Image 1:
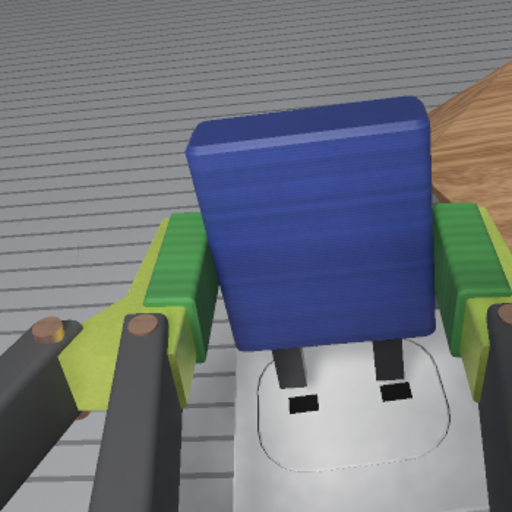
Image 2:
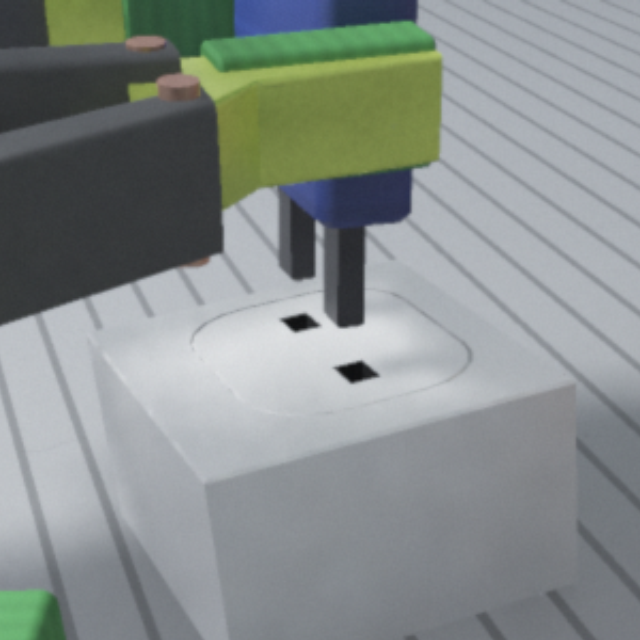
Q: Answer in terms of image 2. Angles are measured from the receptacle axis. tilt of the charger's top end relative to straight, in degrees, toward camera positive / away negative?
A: -2°

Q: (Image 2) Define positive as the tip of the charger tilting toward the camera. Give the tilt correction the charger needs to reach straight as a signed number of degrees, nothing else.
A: -2

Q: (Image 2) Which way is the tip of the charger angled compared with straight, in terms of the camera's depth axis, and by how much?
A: Toward the camera, 2°

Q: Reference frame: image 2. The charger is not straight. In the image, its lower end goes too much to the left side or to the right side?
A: left

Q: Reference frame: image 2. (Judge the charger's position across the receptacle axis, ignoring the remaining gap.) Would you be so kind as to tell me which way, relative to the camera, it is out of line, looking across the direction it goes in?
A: Away from the camera

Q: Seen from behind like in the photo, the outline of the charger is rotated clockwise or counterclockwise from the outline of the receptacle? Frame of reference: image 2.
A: clockwise

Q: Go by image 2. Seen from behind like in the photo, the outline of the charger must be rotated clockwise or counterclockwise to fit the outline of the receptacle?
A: counterclockwise
